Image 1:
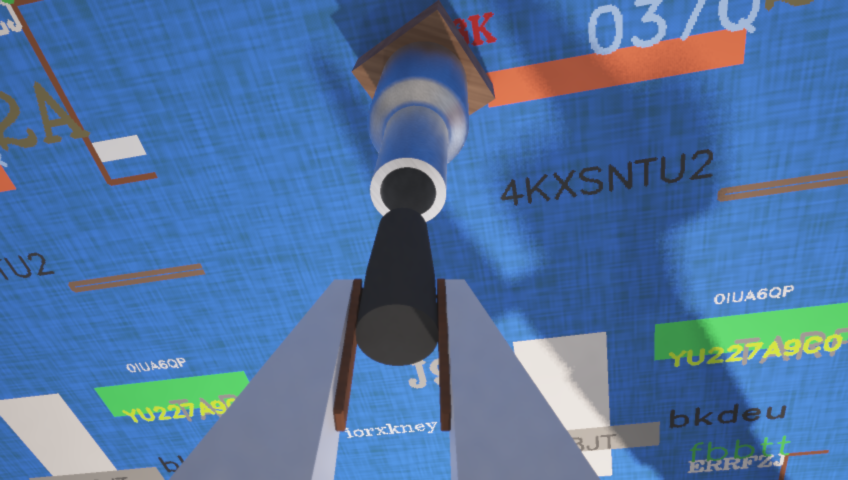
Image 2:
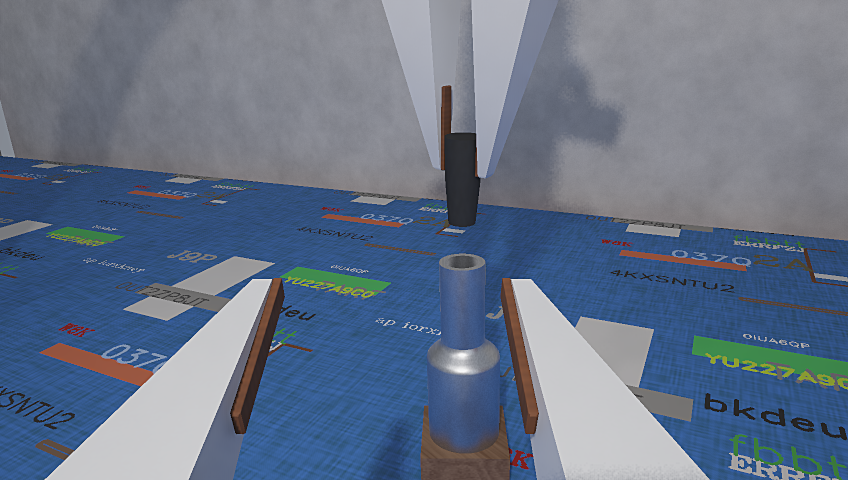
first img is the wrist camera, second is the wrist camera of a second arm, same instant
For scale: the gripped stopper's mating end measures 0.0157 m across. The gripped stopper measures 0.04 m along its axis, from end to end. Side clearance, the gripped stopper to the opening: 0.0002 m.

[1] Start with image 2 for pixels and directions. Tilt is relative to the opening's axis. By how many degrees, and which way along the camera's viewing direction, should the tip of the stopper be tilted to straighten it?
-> 2° toward the camera
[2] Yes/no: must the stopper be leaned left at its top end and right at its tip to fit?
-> yes
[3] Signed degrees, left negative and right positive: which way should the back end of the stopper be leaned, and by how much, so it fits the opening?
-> -2°
